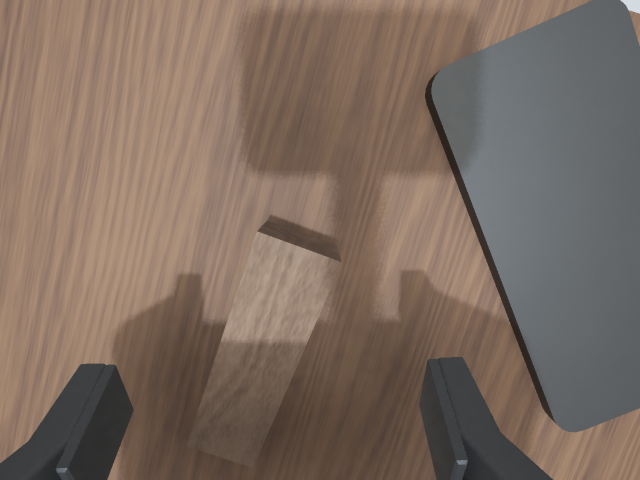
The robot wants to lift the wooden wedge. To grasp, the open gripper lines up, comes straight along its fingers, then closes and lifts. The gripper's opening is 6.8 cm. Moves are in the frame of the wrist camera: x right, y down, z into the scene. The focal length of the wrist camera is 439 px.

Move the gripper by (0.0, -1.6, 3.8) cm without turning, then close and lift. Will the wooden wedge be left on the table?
Yes

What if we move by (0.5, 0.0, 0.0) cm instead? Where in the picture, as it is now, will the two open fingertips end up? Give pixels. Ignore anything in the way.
(147, 387) and (443, 381)
